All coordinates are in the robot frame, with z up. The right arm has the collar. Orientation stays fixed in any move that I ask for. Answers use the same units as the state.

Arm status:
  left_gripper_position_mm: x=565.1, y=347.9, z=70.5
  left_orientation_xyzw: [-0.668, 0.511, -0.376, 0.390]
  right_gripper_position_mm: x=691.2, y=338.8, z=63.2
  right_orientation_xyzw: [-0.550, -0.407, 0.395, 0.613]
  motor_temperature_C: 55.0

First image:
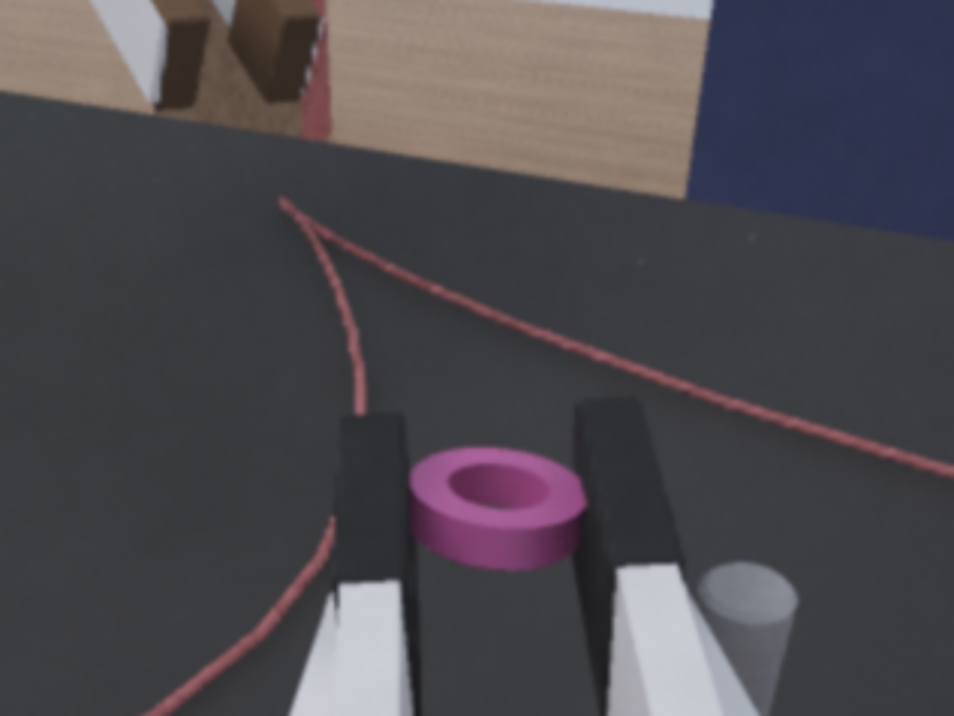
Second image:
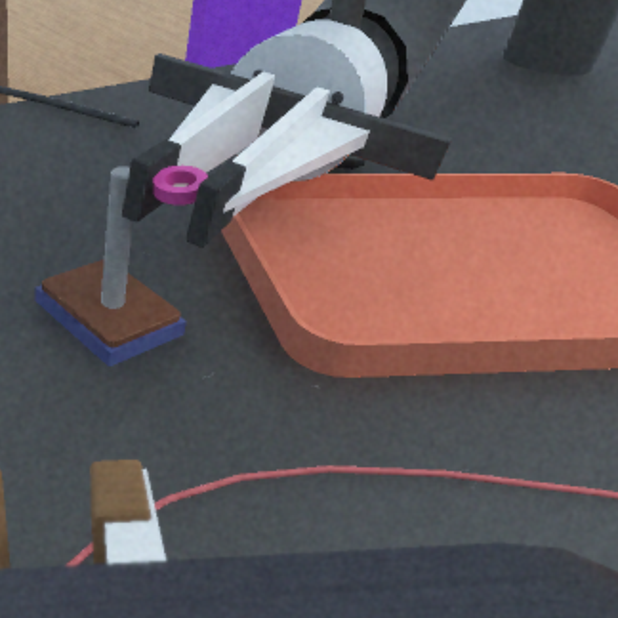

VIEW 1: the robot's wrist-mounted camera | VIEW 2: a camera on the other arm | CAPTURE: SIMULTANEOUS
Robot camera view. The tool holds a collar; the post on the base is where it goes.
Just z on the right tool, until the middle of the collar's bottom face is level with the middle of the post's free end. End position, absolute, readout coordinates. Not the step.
x=691.2, y=338.8, z=61.0
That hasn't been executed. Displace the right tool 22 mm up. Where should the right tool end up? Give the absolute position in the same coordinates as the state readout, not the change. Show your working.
Now at x=691.2, y=338.8, z=63.2
Move by x=0.0, y=0.0, z=22.0
x: 691.2 + 0.0 = 691.2
y: 338.8 + 0.0 = 338.8
z: 63.2 + 22.0 = 85.2
So: x=691.2, y=338.8, z=85.2
